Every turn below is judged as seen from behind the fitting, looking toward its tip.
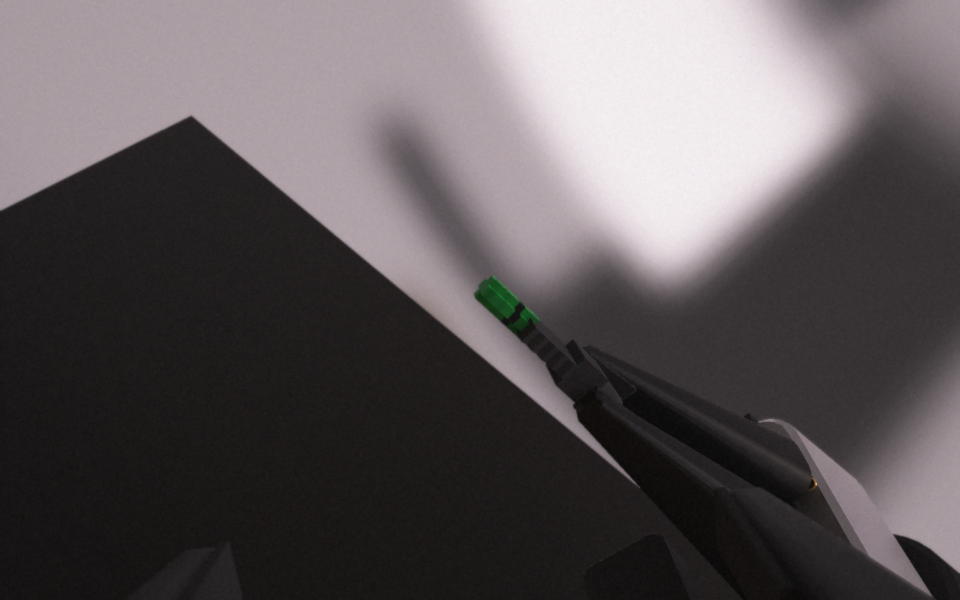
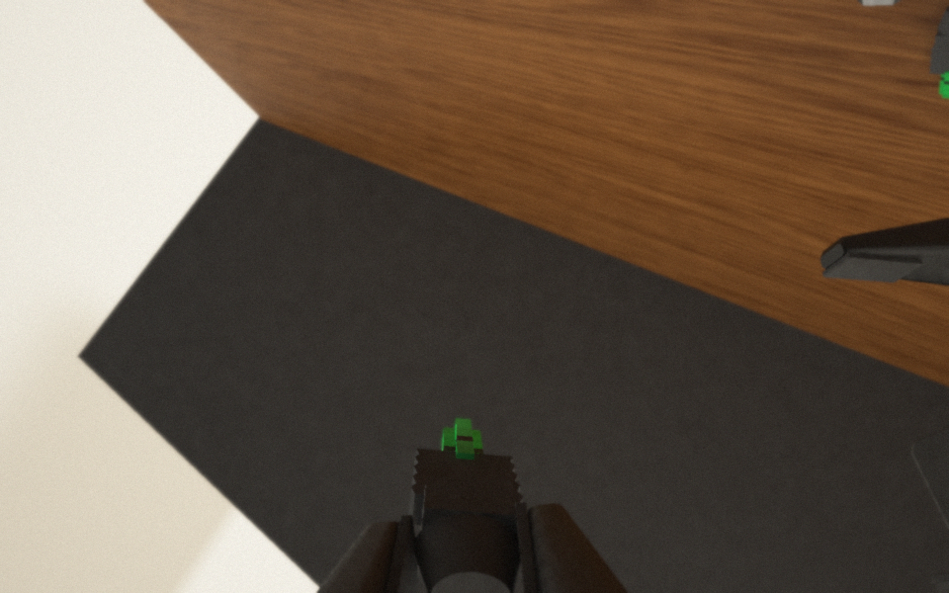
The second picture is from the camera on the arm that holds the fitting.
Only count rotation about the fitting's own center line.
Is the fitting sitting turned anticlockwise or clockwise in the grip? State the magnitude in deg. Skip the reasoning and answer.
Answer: 13 degrees clockwise
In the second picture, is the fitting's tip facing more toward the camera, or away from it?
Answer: away
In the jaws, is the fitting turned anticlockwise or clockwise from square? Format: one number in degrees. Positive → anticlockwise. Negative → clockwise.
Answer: -13
